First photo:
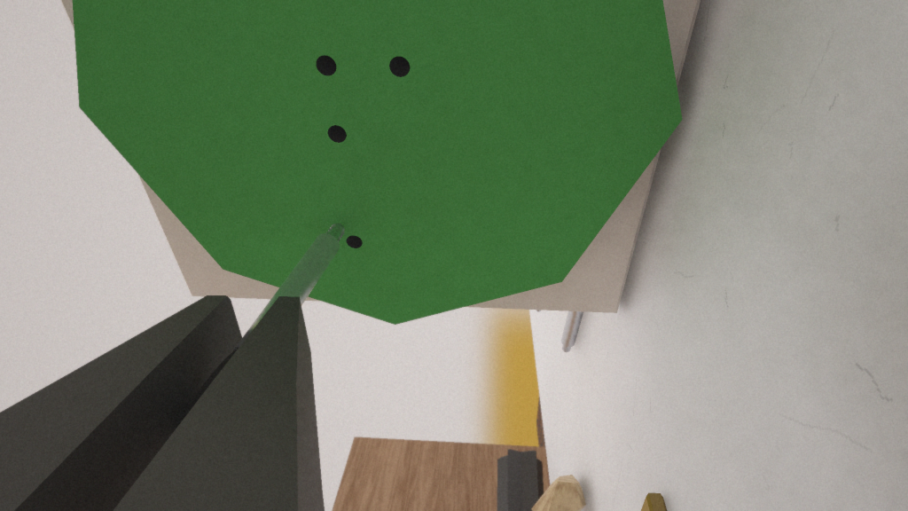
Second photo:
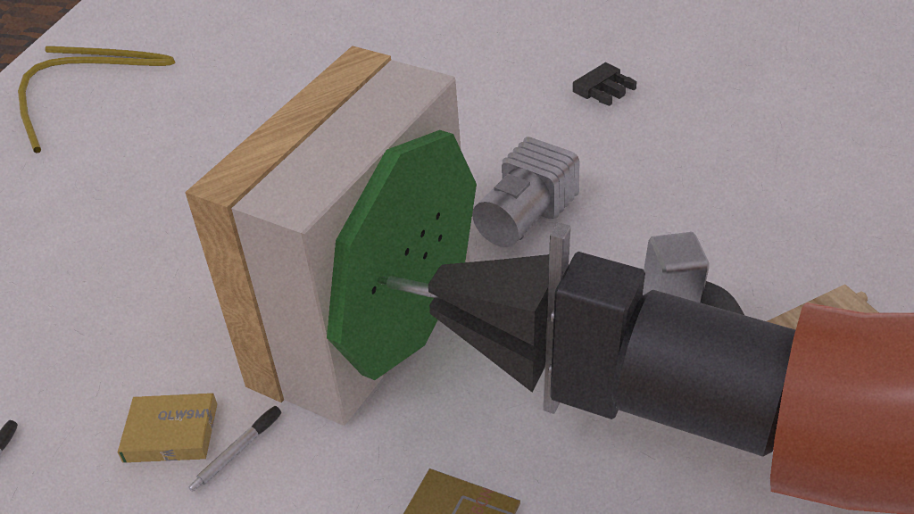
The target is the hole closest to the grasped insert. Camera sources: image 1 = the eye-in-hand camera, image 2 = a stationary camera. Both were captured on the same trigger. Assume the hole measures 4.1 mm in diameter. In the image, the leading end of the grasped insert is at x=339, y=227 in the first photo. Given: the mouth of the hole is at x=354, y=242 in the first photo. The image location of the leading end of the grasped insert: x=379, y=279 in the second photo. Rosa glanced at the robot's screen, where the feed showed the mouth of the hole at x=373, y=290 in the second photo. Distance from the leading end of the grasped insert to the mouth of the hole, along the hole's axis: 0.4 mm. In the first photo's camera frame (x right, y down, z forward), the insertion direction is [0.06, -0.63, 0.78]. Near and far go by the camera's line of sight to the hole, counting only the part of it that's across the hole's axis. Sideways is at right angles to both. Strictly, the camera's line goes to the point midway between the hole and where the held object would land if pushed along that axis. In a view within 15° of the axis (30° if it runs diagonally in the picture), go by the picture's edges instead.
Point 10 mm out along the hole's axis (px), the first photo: x=345, y=267
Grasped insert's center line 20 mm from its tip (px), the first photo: x=302, y=280
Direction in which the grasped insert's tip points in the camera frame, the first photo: [0.24, -0.61, 0.75]
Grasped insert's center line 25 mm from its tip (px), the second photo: x=423, y=289
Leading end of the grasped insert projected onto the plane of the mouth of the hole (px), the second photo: x=378, y=279
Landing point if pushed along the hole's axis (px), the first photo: x=339, y=226
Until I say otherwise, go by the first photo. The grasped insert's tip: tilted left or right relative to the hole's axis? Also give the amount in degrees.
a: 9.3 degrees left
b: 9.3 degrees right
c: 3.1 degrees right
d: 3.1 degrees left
b
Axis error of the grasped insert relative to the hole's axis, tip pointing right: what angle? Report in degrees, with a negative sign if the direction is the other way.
9.3
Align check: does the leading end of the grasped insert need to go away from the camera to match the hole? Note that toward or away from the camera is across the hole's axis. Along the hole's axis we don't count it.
Yes
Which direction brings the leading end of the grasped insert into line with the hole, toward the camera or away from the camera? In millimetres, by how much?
Away, 3.0 mm
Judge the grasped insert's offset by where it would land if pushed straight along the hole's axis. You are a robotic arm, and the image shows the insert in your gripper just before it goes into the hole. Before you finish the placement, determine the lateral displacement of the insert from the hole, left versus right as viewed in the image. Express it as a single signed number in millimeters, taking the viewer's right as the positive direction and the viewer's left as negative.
-4.7 mm
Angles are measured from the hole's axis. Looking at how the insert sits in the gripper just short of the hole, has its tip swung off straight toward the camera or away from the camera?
Its tip has swung 4.1° toward the camera.
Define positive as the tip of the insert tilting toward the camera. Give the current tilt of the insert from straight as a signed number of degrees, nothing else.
4.1
